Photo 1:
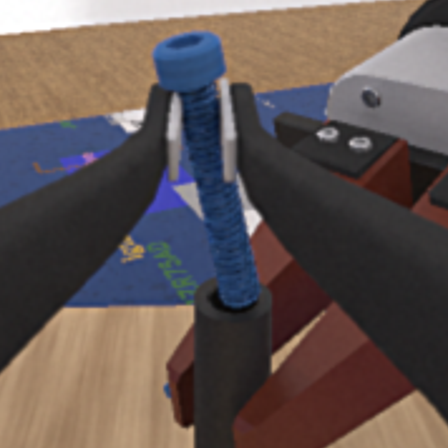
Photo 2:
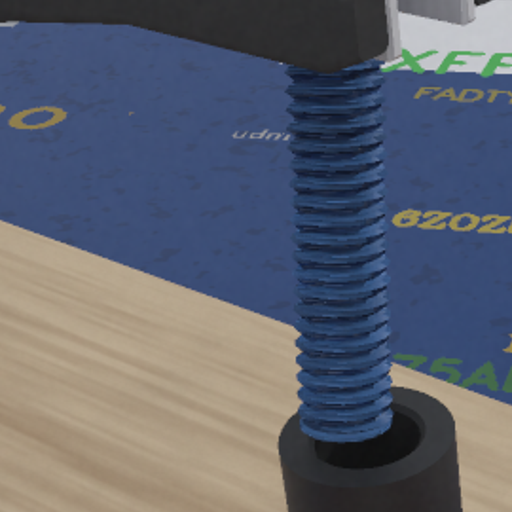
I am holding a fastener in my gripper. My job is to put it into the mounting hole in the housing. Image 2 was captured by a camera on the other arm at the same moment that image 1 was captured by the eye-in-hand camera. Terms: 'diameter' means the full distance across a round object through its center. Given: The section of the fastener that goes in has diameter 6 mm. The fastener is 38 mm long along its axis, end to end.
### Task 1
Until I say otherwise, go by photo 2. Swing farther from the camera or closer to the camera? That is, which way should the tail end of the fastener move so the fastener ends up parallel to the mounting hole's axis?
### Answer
Closer
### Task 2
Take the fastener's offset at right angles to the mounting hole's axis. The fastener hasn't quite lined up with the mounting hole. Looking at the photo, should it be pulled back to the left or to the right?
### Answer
It should be pulled back to the right.
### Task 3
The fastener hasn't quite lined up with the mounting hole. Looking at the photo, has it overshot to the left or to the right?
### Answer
It has overshot to the left.
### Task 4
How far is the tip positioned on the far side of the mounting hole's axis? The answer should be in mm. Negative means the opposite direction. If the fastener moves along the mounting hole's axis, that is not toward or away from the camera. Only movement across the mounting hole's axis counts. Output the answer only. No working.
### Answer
0
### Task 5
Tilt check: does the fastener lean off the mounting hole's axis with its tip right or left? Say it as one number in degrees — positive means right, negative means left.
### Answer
-5
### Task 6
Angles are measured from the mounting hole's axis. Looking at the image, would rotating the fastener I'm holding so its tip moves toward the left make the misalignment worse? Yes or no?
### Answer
Yes
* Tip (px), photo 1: [240, 293]
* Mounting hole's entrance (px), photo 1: [232, 297]
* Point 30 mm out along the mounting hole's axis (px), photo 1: [233, 94]
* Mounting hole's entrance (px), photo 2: [367, 434]
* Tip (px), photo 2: [346, 425]
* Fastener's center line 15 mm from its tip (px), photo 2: [338, 192]
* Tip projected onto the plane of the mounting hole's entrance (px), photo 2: [347, 439]
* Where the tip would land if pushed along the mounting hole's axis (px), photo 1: [240, 299]
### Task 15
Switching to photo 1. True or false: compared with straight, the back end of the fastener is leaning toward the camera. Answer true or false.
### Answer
true
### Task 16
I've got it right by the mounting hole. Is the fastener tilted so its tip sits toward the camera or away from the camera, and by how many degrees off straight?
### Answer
Tip away from the camera, 6°
